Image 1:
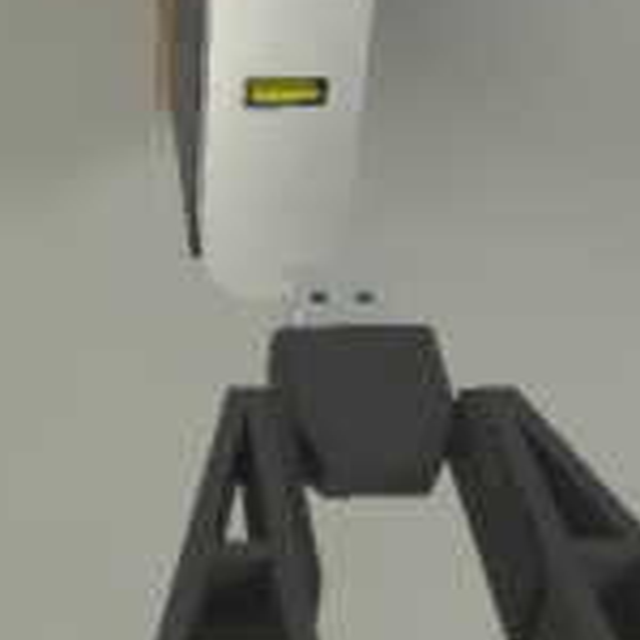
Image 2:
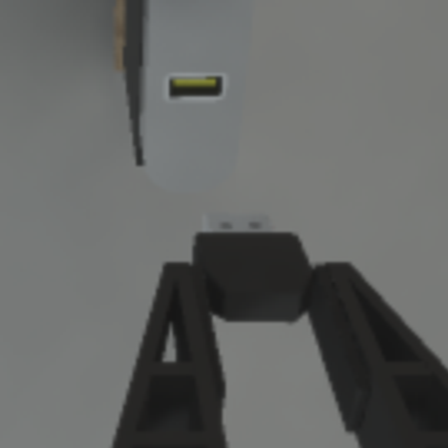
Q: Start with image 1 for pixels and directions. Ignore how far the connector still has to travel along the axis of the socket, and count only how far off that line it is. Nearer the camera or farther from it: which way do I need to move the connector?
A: Farther from it.

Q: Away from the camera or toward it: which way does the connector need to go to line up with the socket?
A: away

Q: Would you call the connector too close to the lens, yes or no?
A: Yes

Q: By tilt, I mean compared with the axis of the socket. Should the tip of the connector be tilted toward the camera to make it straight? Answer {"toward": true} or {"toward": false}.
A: {"toward": false}

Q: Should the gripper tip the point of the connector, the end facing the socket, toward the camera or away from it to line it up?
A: Away from it
